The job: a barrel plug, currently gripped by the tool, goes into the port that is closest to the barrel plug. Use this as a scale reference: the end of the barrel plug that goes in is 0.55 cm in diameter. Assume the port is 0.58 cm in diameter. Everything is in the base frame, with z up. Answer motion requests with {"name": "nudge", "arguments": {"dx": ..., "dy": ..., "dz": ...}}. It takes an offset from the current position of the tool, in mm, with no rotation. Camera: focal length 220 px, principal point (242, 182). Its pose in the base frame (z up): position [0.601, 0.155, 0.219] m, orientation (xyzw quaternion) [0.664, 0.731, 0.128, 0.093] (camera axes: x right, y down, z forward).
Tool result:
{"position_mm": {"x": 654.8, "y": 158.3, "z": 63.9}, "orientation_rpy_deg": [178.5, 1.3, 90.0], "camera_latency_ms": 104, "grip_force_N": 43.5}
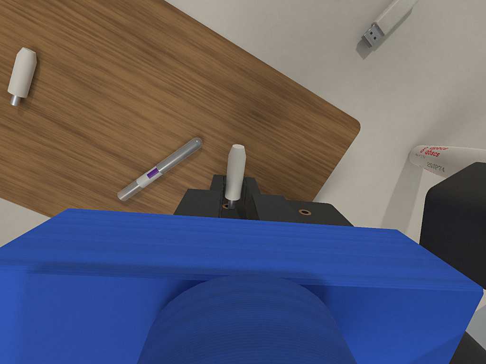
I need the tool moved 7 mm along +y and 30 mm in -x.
{"name": "nudge", "arguments": {"dx": -30.0, "dy": 7.0, "dz": 0.0}}
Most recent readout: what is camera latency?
104 ms
